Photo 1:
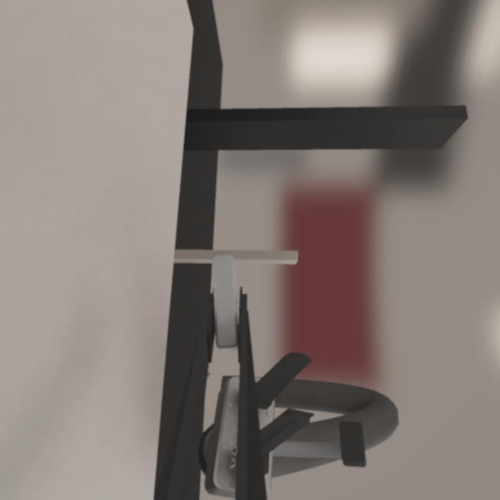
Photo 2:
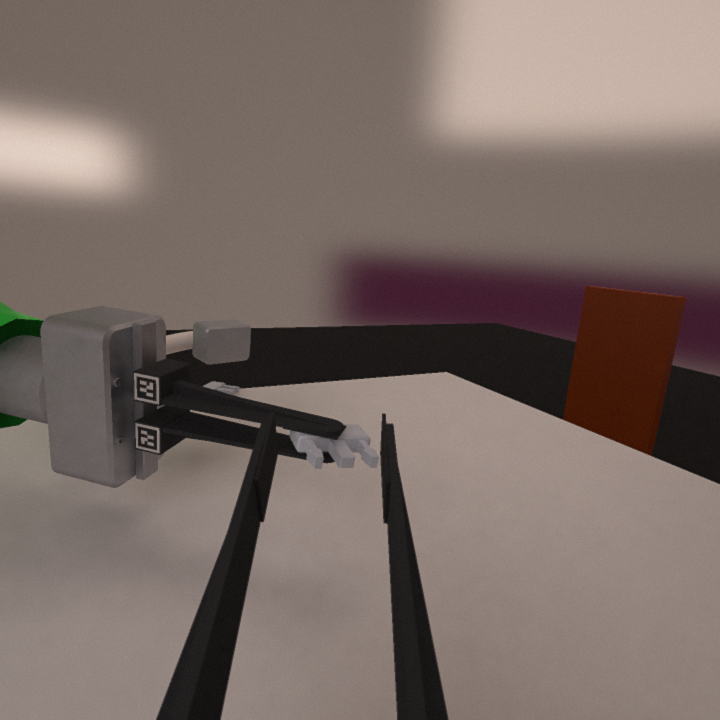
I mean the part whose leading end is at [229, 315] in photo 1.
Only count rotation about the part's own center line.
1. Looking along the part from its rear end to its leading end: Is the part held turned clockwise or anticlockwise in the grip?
Anticlockwise

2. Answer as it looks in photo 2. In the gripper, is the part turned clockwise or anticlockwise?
Clockwise

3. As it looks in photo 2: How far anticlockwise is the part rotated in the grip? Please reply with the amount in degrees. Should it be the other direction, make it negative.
-4.9
